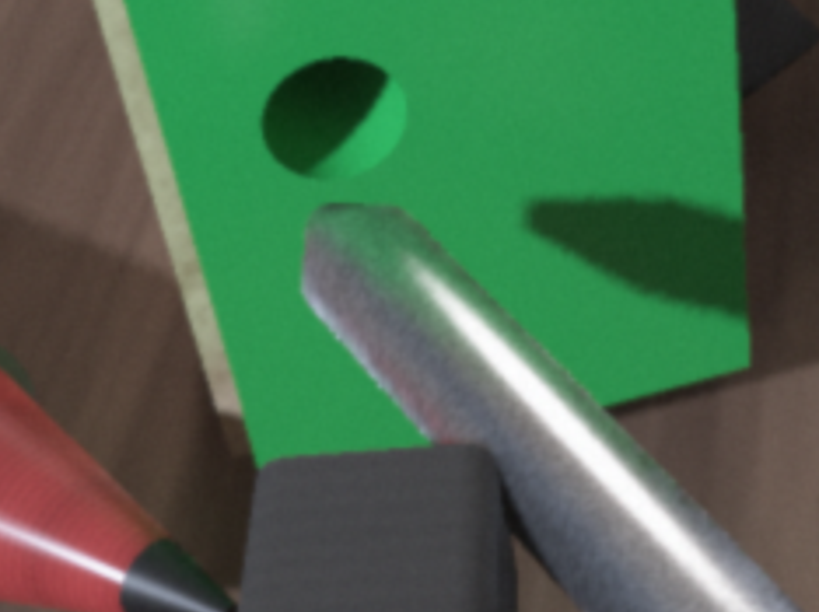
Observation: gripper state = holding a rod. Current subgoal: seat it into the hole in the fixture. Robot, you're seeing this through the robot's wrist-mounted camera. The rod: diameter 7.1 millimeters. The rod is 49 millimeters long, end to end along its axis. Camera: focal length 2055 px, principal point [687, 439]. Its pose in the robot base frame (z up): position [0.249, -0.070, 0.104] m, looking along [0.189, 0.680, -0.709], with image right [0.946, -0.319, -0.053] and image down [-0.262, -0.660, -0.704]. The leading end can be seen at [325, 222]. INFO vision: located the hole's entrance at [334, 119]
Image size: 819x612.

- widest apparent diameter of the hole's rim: 147 px
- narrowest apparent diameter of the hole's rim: 121 px
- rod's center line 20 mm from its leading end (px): [525, 436]
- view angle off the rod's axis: 43°
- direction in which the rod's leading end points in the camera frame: [-0.58, -0.57, 0.59]
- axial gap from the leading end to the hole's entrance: 8.6 mm
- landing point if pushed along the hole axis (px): [294, 131]
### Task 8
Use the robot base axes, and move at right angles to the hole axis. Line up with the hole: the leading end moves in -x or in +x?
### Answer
+x
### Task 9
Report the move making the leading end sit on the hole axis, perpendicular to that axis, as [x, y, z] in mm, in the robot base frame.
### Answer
[2.3, 0.0, 0.1]
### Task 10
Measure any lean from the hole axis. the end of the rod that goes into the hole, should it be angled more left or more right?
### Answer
right
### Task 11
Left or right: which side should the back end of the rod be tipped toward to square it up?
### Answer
Left
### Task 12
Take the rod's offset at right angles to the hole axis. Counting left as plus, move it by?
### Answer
-2.3 mm
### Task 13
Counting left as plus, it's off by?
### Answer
2.3 mm
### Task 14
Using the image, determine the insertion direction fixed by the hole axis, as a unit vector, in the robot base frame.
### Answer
[0.00, 1.00, 0.00]
